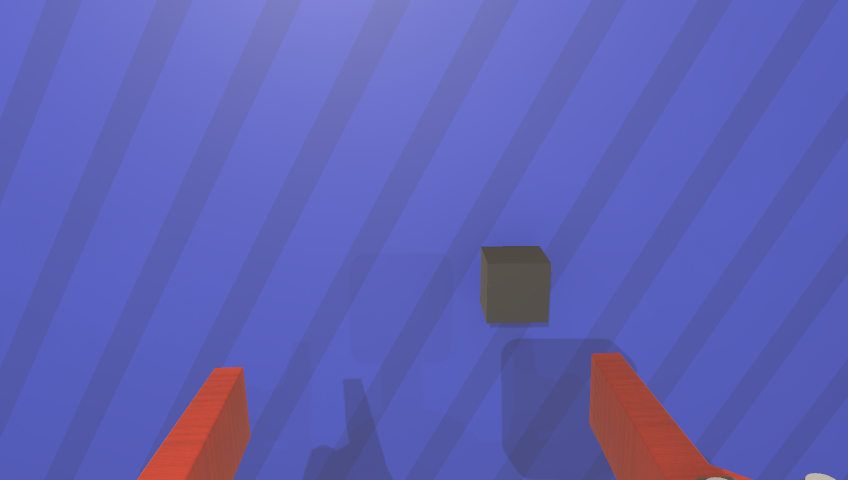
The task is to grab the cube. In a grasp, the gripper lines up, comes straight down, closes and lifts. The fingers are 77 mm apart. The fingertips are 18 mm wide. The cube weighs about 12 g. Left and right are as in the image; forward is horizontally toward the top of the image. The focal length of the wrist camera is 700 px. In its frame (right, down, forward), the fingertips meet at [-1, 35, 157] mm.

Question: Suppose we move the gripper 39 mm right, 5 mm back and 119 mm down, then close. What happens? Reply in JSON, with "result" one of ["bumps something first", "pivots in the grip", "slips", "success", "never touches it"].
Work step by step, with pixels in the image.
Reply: Open fingertips: [415, 263] and [612, 256]
Their height above the table: 7 mm
Way in: clear.
The fingers overlap it by 16 mm from their tips.
Width at the pads: 23 mm
Once gripped, the pads press on it head-on.
Weight: about 12 g
Center of mass: [513, 283], 8 mm horizontally from the middle of where it's gripped
The pads can hold that.
Answer: {"result": "success"}
